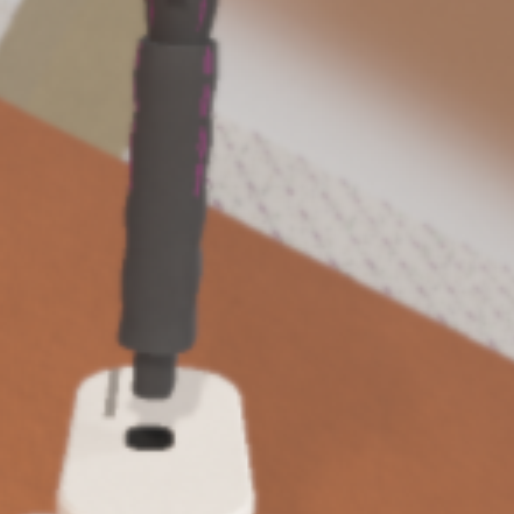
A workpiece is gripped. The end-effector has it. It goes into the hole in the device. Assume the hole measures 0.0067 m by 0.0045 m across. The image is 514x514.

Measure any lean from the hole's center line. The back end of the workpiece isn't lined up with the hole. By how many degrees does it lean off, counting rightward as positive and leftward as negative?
+3°
